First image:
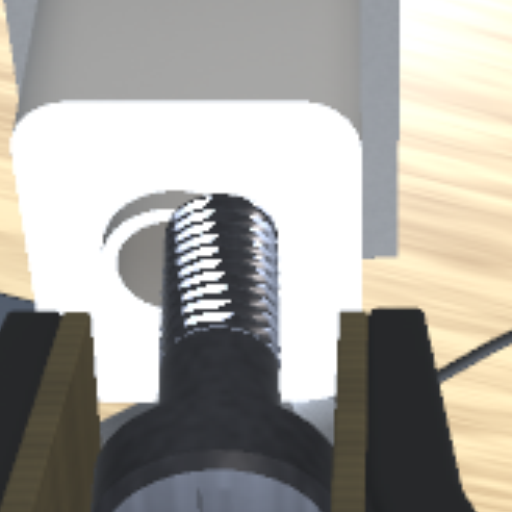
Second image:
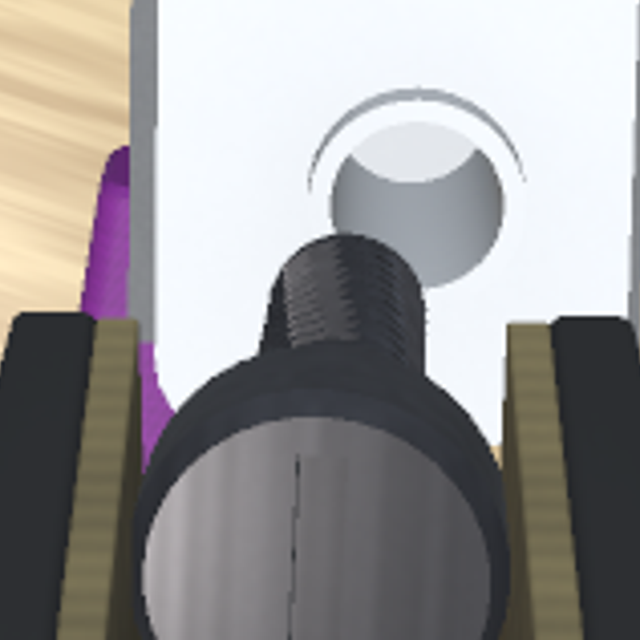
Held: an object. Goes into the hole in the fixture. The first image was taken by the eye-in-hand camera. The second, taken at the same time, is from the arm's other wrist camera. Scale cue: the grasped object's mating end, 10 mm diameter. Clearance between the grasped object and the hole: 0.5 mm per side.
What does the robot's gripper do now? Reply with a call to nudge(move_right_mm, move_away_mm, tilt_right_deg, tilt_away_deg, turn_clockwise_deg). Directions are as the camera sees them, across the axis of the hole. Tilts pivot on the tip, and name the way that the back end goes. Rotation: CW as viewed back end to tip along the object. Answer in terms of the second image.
nudge(4.5, -5.6, 2, 0, 0)

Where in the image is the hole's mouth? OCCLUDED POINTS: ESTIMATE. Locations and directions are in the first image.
(178, 266)

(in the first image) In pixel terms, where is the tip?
(221, 234)

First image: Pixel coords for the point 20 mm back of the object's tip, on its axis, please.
(219, 398)

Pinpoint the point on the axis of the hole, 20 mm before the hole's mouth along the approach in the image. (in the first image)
(163, 429)

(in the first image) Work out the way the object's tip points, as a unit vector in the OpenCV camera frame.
[-0.07, -0.69, 0.72]

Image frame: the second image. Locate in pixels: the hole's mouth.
(417, 205)

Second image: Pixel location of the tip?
(347, 306)

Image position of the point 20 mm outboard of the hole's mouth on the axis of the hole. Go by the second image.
(424, 329)

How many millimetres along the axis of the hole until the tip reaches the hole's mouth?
2.2 mm

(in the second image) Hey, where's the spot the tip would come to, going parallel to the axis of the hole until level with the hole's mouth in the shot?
(347, 293)

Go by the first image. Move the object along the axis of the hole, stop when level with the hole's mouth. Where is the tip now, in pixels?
(222, 217)

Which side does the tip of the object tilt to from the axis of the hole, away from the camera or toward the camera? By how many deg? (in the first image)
0°
